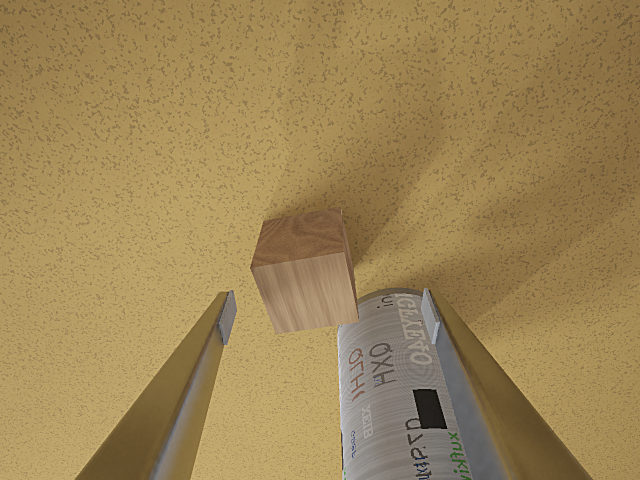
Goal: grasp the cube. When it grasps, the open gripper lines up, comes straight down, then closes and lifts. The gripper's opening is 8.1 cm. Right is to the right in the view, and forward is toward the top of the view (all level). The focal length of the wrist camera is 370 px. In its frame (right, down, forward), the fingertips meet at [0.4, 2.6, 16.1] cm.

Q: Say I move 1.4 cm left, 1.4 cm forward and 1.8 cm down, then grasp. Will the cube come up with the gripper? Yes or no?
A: Yes

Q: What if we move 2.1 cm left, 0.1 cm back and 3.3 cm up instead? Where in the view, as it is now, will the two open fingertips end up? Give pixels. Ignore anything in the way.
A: [160, 363] and [384, 362]

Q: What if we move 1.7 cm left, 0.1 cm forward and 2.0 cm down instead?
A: [208, 269] and [378, 268]

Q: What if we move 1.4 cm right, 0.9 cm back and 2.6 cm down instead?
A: [275, 278] and [436, 276]

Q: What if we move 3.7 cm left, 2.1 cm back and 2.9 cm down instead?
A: [181, 292] and [333, 291]

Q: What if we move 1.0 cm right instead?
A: [259, 299] and [446, 298]
